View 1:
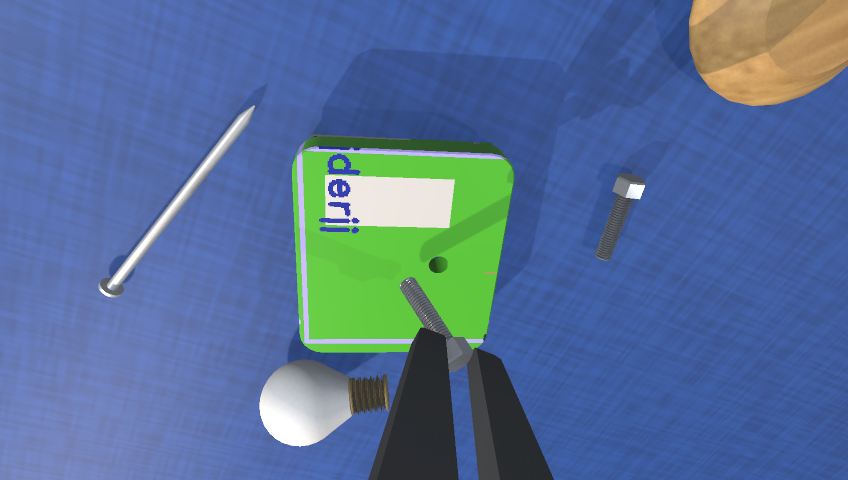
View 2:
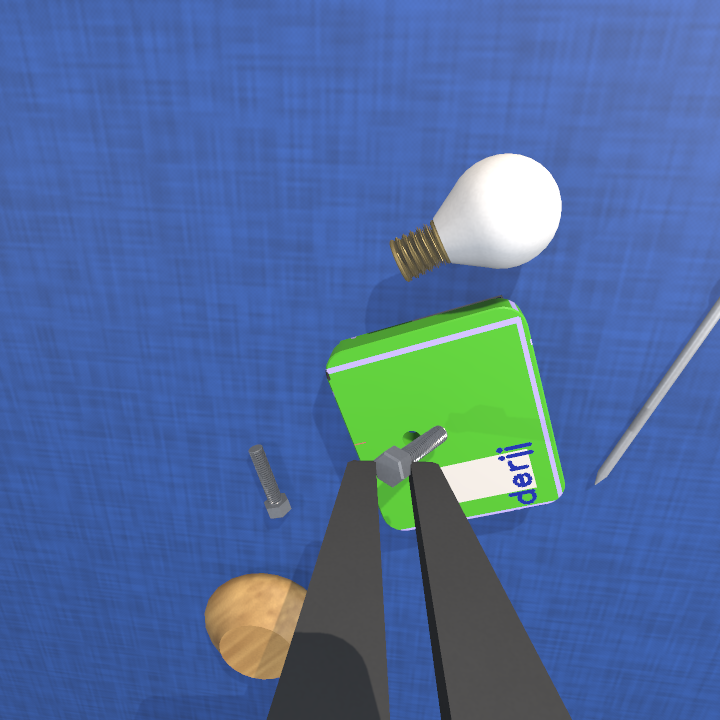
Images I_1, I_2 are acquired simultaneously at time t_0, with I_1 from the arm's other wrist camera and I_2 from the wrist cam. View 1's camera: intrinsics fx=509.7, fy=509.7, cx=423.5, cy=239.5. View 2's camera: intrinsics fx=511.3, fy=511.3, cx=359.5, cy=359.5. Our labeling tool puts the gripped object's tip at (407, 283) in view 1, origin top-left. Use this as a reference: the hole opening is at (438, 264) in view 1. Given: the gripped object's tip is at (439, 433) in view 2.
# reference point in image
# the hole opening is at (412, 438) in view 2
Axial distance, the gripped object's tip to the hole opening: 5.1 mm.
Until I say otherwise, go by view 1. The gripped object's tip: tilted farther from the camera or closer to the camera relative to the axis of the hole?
closer
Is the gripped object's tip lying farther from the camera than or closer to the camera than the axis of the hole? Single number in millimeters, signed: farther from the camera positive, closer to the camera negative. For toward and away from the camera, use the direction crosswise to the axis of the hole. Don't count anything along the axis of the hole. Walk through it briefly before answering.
View 1: tip at (407, 283), hole at (438, 264)
View 2: tip at (439, 433), hole at (412, 438)
Let g be the gap along the axis, d the offset away from view 1's camera, and s the offset to the right in view 1
s ≈ -9.2 mm
In view 1 it looks 2.9 mm out along the axis: 0.54 g + 0.84 d + 0.05 s = 2.9
In view 2 it looks -1.8 mm out along the axis: 0.53 g - 0.72 d + 0.44 s = -1.8
Solving: g = 5.2 mm, d = 0.7 mm
Answer: 0.7
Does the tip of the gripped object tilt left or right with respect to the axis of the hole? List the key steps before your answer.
Tip at (407, 283)
20 mm back along its center line: (445, 341)
If it were straight, that would be at (413, 331)
The difference has a component of 29.4 px right
At about 4.17 px/mm, that's 29.4 / 4.17 = 7.1 mm
Its back end leans asin(7.1 / 20) = 21° that way, so its tip points left
Answer: left
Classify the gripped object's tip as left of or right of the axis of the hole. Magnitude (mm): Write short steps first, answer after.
Tip at (407, 283), hole at (438, 264)
Gap along the axis ≈ 5.1 mm
Pushed straight in, it lands at (405, 272)
Its miss has a component of 33.5 px left
Scale that way ≈ 3.62 px/mm
Offset = 33.5 / 3.62 = 9.3 mm
Answer: left, 9.3 mm
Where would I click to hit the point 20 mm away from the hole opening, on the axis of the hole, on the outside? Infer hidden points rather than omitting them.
(448, 308)
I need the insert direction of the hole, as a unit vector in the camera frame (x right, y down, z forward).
[-0.10, -0.49, 0.87]
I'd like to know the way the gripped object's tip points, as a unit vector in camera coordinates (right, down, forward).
[-0.48, -0.67, 0.56]
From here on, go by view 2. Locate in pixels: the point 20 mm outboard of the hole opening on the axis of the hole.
(410, 481)
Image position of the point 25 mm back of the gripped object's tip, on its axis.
(391, 467)
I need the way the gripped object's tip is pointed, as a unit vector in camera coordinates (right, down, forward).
[0.58, -0.21, 0.78]
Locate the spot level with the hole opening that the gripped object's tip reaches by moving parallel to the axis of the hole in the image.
(439, 424)
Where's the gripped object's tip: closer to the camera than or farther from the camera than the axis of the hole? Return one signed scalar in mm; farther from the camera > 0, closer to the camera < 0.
-5.0
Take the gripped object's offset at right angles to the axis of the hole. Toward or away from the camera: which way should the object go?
Away from the camera
